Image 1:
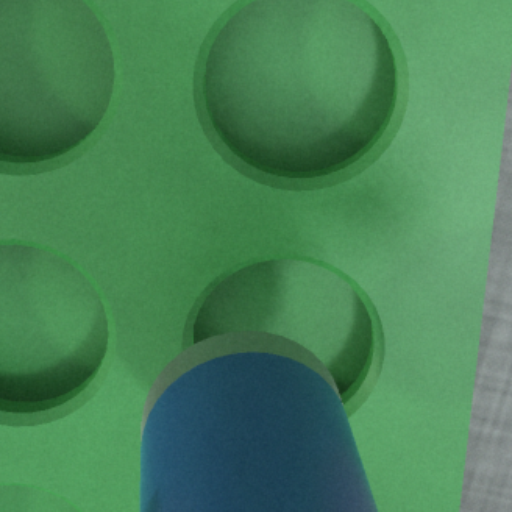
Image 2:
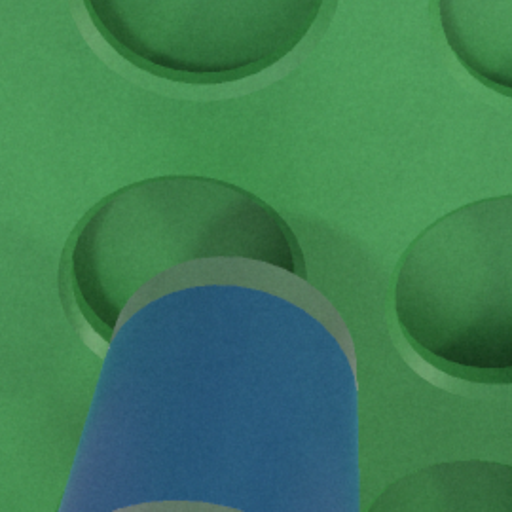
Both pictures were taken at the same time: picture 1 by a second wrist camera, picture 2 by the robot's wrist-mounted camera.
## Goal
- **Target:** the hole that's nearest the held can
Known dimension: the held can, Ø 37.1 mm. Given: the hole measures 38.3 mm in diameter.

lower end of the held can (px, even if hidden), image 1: (241, 414)
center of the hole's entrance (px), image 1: (283, 349)
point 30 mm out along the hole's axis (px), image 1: (286, 430)
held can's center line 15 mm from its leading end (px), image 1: (249, 465)
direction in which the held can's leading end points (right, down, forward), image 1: [-0.11, -0.26, 0.96]
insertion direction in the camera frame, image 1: [0.00, -0.23, 0.97]
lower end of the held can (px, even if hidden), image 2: (233, 355)
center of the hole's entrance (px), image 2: (182, 283)
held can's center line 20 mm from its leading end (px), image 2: (220, 445)
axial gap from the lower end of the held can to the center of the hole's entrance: 21.3 mm
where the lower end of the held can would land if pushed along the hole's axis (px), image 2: (230, 273)
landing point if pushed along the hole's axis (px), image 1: (244, 358)

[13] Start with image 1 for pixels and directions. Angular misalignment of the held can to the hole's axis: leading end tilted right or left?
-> left

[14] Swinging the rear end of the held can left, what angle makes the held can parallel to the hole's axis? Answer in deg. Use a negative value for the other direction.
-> 6

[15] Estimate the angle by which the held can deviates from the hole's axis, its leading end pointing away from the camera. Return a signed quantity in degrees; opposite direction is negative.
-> -2

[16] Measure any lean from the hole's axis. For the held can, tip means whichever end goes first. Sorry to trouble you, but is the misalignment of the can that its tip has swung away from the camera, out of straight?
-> No

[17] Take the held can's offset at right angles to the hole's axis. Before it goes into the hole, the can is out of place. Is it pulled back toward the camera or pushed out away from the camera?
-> Pushed out

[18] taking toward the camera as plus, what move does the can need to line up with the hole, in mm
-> +2.2 mm
